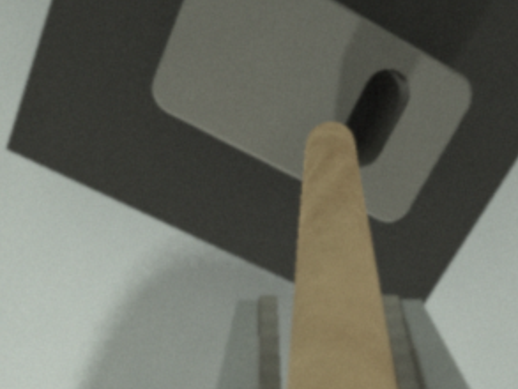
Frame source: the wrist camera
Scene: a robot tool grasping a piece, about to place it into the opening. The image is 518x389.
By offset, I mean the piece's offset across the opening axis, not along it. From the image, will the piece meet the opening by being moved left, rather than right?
No
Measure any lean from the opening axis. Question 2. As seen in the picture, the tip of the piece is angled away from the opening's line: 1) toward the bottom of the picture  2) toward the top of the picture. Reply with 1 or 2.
2
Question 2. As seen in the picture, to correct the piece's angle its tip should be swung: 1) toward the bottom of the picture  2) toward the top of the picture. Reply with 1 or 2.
1
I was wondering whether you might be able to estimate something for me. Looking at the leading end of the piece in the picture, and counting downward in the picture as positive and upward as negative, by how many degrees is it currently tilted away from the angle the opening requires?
-5.5°
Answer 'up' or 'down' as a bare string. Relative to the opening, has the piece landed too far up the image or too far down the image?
down
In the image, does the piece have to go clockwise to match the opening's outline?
Yes.
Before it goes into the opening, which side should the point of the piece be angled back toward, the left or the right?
It should be angled back toward the left.
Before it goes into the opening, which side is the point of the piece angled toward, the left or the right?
It's angled toward the right.
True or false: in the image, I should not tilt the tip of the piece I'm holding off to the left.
False
